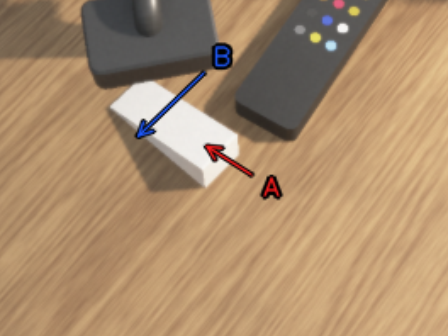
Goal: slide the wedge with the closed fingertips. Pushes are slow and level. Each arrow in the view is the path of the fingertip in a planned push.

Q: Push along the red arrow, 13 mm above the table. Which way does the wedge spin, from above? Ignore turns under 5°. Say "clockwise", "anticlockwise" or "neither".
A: neither
